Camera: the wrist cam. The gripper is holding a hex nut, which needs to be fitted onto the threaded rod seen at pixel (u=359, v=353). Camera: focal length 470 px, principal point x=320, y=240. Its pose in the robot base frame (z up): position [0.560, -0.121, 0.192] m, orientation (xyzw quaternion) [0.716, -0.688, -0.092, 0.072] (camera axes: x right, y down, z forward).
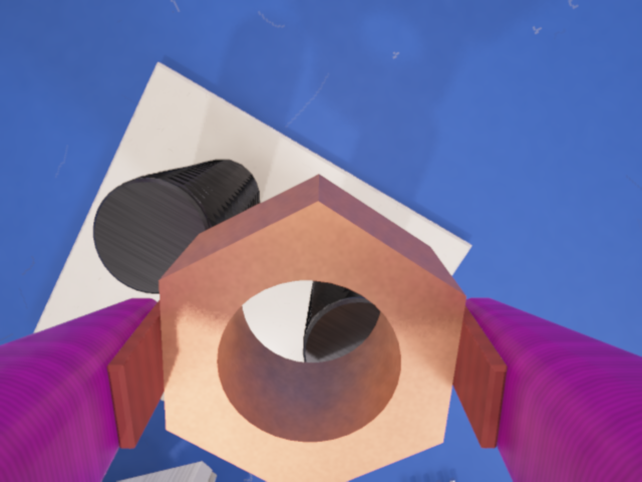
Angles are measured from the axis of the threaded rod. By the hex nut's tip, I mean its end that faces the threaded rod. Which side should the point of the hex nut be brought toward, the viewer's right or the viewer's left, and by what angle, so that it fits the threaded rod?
The viewer's right, 2°
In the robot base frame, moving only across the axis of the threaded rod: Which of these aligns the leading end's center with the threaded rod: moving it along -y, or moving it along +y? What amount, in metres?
-y, 0.010 m
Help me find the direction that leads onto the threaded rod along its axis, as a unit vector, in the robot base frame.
[0.00, 0.00, -1.00]
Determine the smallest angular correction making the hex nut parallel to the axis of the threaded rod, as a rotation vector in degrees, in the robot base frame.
[-2, 4, 0]
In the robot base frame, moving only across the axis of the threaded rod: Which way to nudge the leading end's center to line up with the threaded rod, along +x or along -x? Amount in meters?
-x, 0.014 m
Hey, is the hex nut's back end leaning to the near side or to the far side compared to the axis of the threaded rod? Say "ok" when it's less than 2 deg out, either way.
far side
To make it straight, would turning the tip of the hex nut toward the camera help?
No
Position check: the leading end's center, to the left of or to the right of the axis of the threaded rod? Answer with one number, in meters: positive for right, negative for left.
-0.009
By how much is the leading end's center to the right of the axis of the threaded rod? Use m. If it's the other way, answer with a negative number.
-0.009
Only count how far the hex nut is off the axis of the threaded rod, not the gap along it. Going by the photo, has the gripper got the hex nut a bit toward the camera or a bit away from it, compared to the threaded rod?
A bit toward the camera, 15 mm.
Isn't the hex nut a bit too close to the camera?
Yes
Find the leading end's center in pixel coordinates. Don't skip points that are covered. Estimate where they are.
x=312, y=301
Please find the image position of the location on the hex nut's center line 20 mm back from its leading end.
x=309, y=364
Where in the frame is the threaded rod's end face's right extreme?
x=413, y=353
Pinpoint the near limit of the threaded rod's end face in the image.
x=360, y=302
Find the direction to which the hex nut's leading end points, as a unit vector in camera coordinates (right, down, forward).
[0.00, -0.30, 0.95]
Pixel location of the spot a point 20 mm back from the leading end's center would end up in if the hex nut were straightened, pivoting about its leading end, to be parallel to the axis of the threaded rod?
x=304, y=354
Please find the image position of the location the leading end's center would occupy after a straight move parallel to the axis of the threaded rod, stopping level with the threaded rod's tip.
x=314, y=282
